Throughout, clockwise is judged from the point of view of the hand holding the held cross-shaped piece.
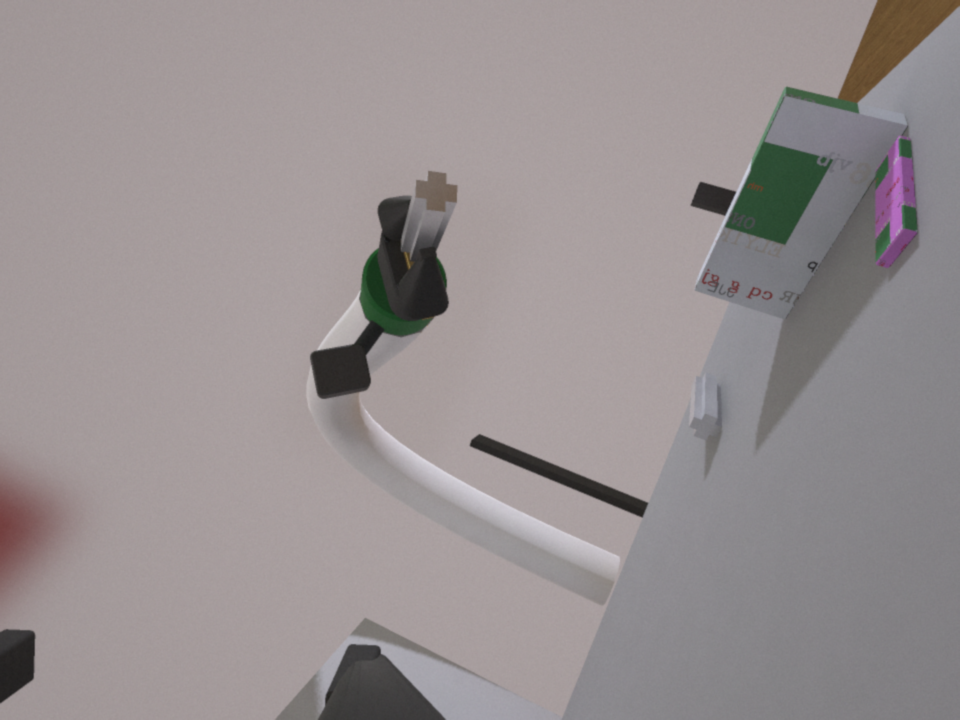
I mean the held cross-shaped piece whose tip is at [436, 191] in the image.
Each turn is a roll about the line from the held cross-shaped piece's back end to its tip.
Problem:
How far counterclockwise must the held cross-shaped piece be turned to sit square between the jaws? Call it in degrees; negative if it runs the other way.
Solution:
-17
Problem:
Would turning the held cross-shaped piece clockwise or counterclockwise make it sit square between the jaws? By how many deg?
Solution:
Clockwise, 17°
